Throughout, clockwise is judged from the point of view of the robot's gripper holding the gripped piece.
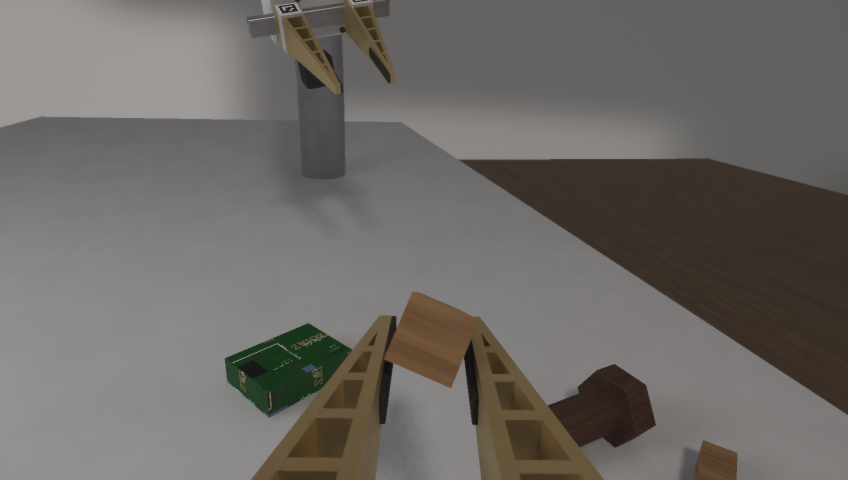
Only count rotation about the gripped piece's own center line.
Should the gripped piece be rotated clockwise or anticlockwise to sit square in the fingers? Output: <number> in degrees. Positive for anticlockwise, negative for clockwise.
23

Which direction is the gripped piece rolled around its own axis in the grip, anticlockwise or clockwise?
Clockwise
